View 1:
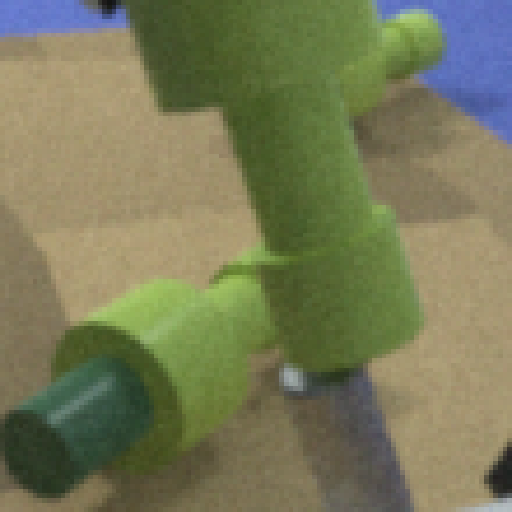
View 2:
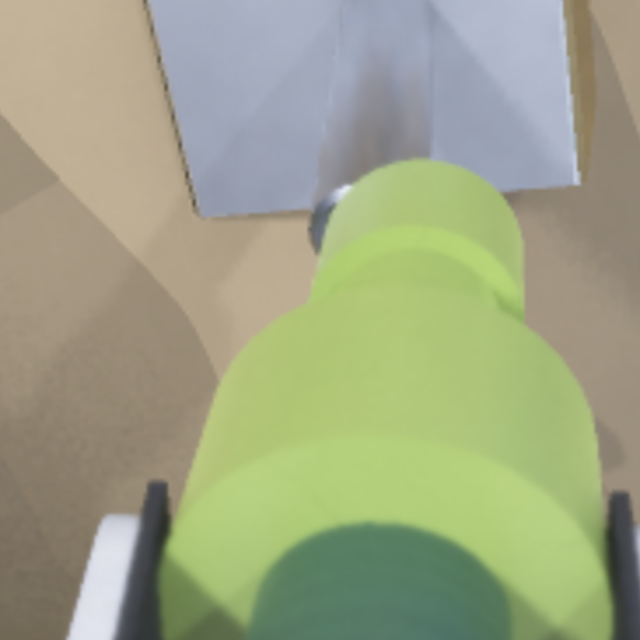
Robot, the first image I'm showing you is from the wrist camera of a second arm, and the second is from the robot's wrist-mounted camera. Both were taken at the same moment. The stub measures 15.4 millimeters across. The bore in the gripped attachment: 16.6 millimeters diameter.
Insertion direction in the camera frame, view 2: [0.04, -0.50, 0.87]
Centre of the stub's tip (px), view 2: (367, 237)
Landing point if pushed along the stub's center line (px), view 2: (424, 235)
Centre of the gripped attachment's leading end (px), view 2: (423, 250)
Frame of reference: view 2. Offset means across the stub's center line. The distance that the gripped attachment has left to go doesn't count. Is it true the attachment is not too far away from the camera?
Yes
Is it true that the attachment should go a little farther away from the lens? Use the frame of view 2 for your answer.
Yes
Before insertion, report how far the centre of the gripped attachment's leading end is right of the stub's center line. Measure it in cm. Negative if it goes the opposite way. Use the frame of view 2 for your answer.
0.72
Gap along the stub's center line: 0.33 cm
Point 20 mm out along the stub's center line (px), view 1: (284, 268)
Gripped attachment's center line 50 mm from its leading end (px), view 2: (399, 471)
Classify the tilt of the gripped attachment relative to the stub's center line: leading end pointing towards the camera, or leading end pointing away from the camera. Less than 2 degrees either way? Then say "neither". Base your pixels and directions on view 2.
Away
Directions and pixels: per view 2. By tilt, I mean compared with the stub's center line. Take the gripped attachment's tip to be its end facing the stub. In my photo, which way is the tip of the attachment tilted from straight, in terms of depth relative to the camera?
Away from the camera
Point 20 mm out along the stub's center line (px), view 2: (357, 337)
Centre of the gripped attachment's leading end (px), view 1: (354, 340)
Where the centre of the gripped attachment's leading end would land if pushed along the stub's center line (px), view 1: (360, 355)
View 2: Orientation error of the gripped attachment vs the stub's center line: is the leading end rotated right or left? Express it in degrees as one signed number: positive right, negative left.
2
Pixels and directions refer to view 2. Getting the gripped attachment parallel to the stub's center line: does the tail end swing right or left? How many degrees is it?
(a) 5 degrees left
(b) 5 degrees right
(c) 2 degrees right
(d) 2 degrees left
c
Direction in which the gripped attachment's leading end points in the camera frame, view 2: [0.06, -0.32, 0.94]
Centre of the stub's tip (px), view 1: (319, 366)
